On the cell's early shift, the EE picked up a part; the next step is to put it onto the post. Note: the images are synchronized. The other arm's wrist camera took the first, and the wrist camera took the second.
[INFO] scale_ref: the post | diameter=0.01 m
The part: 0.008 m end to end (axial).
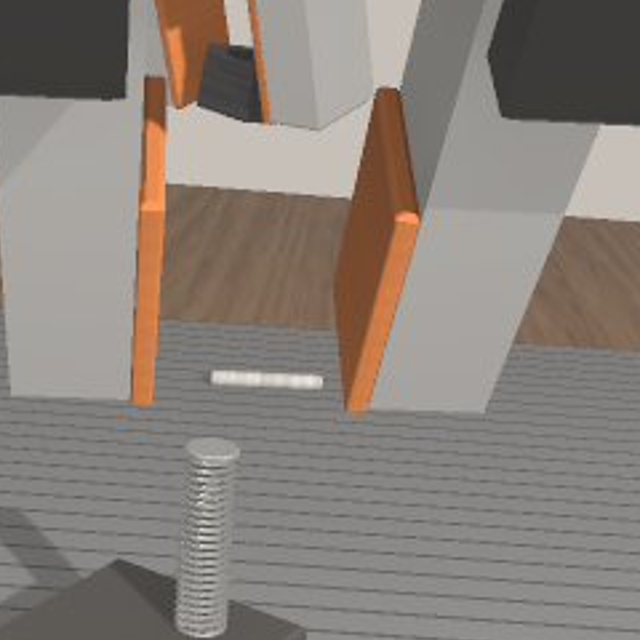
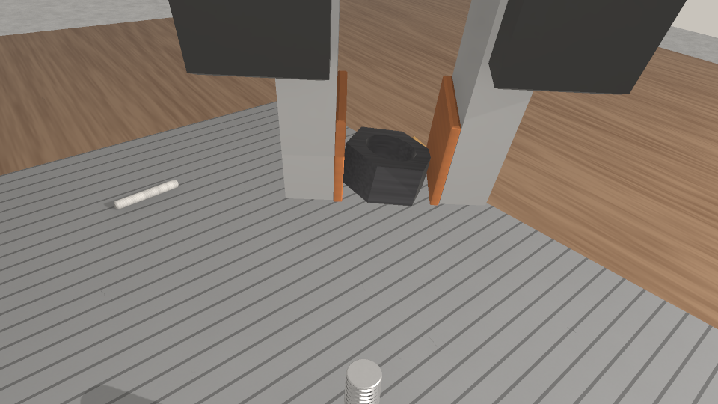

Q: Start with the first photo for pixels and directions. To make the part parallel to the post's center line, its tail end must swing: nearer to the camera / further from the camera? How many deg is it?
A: 6° further

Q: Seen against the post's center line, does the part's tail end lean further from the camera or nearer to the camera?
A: Nearer

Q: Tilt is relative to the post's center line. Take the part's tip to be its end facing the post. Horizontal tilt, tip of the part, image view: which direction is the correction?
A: Right

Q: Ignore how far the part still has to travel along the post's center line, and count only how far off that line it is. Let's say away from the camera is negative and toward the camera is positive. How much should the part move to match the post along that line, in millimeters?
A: +2.0 mm

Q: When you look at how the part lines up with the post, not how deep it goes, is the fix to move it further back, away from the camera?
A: No
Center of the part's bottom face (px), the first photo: (246, 109)
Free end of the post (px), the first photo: (212, 447)
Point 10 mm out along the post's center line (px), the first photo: (216, 393)
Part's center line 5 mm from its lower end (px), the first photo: (252, 79)
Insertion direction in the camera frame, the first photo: [-0.06, 0.94, 0.34]
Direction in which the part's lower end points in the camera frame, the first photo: [-0.17, 0.88, 0.43]
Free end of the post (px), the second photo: (364, 372)
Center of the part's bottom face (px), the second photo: (380, 183)
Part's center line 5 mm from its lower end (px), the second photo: (386, 162)
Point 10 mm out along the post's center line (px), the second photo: (366, 347)
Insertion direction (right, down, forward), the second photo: [-0.06, 0.83, 0.56]
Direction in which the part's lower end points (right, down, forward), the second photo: [-0.21, 0.81, 0.54]
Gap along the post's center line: 58.3 mm
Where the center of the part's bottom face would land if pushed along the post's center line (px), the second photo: (363, 365)
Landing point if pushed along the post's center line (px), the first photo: (222, 443)
